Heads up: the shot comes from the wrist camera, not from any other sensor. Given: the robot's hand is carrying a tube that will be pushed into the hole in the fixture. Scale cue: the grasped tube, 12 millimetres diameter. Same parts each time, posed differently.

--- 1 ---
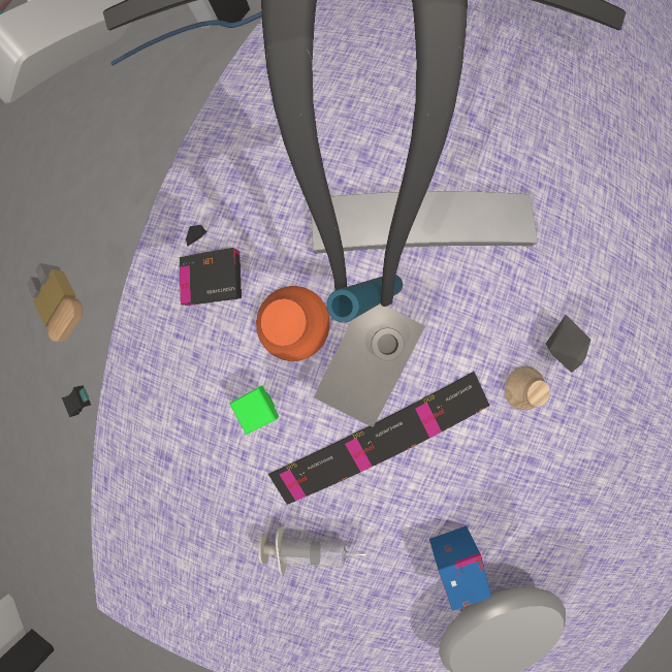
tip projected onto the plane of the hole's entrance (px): (389, 289)

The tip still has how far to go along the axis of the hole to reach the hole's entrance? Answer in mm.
Unclear when looking along the axis: roughly 19 to 42 mm. A look from the side would settle it.

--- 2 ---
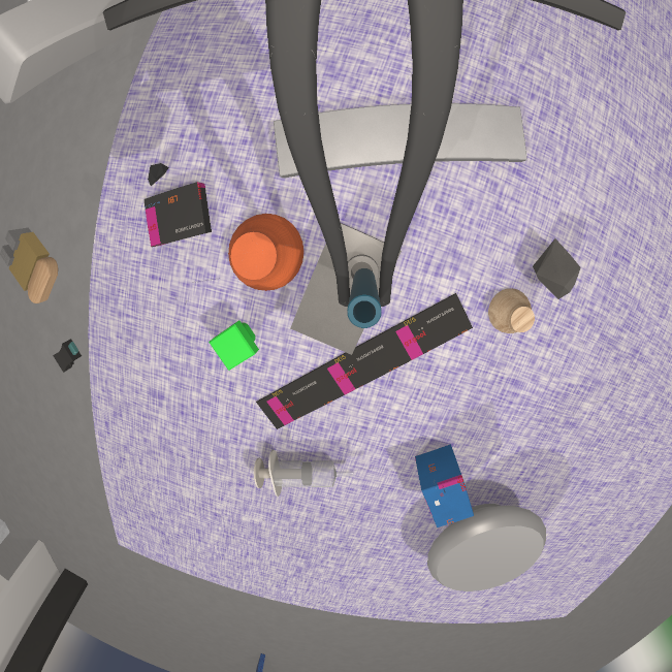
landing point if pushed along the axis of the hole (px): (364, 275)

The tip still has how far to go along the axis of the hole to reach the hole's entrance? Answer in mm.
Unclear when looking along the axis: roughly 9 to 31 mm. A look from the side would settle it.

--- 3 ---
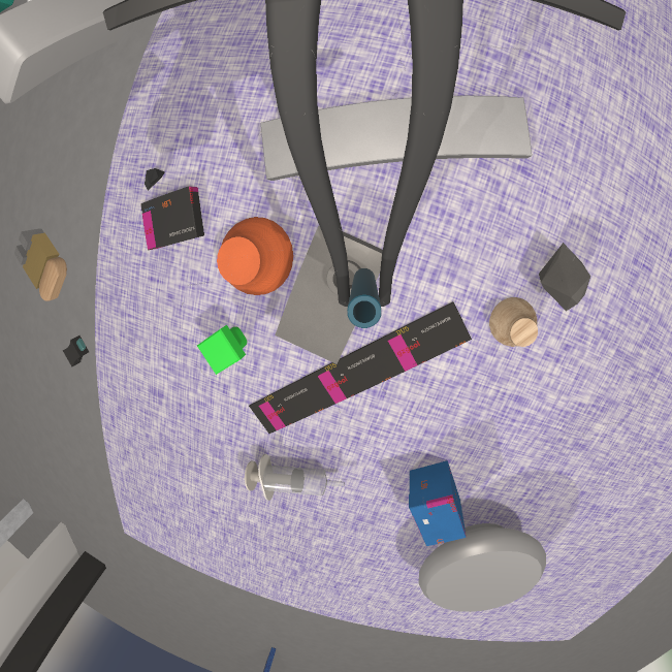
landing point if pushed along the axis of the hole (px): (364, 278)

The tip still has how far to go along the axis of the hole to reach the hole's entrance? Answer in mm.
Unclear when looking along the axis: roughly 0 to 17 mm. A look from the side would settle it.

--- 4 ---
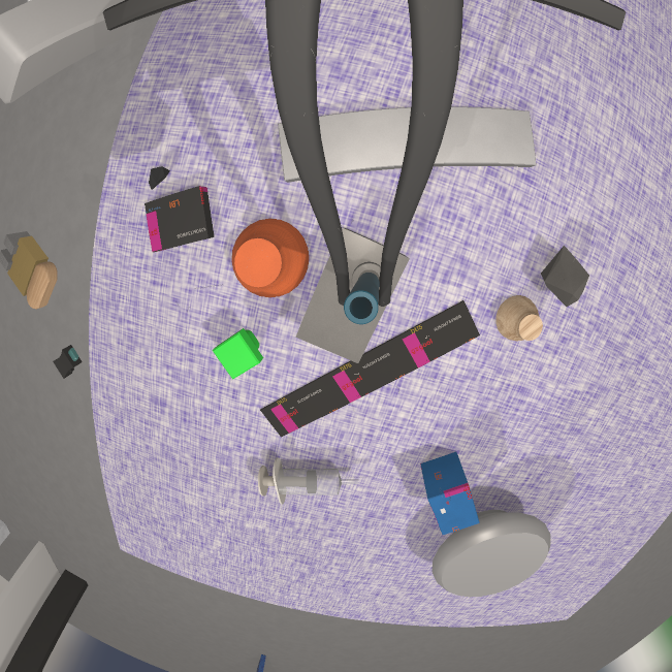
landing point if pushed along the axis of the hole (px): (368, 280)

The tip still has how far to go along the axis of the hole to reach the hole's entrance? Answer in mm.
Unclear when looking along the axis: roughly 3 to 25 mm. A look from the side would settle it.
